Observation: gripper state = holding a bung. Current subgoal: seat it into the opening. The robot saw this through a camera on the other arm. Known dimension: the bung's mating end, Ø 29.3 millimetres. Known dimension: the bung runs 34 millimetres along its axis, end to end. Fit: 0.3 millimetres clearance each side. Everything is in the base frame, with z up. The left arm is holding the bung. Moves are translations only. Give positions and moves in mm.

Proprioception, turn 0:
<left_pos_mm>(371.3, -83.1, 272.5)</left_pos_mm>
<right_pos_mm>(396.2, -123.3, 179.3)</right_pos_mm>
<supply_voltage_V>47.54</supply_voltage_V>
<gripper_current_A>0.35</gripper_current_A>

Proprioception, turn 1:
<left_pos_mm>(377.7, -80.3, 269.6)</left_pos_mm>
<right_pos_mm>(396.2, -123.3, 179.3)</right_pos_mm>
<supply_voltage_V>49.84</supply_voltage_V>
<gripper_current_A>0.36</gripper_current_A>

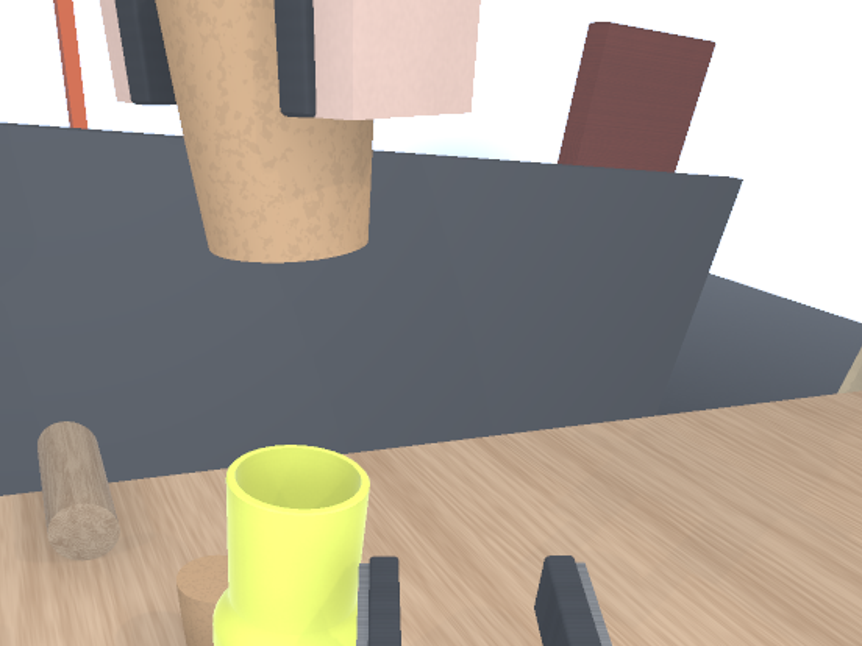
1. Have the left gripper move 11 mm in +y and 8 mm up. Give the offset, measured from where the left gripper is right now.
(0.0, 11.0, 8.0)
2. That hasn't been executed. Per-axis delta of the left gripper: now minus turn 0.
(6.4, 2.8, -2.9)
